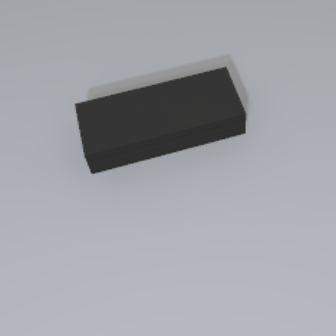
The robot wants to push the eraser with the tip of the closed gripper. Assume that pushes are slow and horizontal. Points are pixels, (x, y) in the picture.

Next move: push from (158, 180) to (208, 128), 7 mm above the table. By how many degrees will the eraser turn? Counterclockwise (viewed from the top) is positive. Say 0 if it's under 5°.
18
